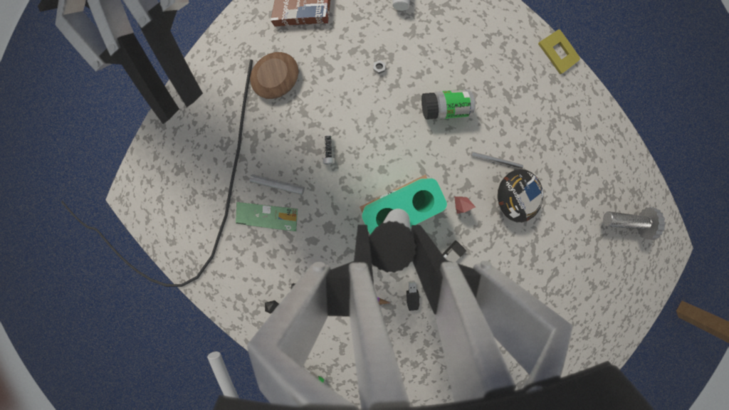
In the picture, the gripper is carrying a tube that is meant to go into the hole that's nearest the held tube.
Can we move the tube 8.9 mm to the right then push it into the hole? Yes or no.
No. That move goes the wrong way. Tilt the tube's back end 6.7° to the right, pivoting on its leading end. Shift the tube 8.9 mm to the left. Then push it straight in.
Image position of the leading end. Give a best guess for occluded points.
[398, 220]
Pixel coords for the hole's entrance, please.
[387, 219]
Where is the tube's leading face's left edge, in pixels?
[387, 220]
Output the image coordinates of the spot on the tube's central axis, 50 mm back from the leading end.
[395, 229]
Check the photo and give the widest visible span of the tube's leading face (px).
21 px
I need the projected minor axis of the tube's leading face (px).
20 px
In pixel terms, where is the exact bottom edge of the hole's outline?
[387, 230]
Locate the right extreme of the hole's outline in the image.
[398, 219]
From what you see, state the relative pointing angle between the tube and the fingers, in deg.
15.2°
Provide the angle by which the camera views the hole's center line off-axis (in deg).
7.9°
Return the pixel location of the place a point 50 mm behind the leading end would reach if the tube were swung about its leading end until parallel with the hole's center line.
[404, 229]
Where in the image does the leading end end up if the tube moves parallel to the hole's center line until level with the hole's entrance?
[397, 218]
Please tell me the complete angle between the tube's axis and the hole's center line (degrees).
6.7°
